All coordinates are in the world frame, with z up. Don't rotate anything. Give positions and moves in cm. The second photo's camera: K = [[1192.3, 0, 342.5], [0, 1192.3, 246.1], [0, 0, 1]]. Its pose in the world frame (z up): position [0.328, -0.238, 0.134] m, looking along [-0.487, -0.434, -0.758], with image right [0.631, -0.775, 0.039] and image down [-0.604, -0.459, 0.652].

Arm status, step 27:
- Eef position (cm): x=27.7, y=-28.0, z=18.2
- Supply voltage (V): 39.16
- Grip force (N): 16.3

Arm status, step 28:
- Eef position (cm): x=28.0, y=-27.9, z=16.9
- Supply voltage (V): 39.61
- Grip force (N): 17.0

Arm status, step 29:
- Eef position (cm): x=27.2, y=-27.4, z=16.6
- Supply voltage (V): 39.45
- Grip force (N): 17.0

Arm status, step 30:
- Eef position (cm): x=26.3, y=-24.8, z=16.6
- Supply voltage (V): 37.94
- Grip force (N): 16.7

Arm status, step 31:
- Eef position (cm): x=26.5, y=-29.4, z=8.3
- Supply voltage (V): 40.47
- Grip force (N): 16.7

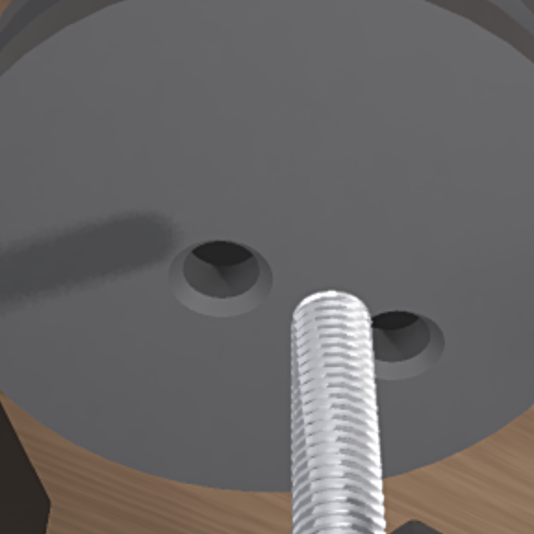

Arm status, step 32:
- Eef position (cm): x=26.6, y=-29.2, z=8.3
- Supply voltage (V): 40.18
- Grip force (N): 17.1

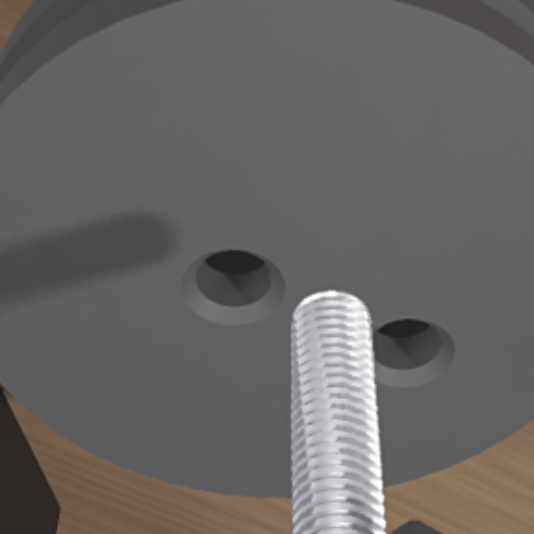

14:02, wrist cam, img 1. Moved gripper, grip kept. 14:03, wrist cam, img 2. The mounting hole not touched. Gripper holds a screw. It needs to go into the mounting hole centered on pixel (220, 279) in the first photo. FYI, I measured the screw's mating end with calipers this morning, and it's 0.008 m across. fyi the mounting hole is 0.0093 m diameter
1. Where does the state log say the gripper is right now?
x=26.6, y=-29.2, z=8.3
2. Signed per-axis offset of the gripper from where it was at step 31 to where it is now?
x=0.1, y=0.2, z=0.0
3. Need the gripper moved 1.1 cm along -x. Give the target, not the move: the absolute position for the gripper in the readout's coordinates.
x=25.5, y=-29.2, z=8.3
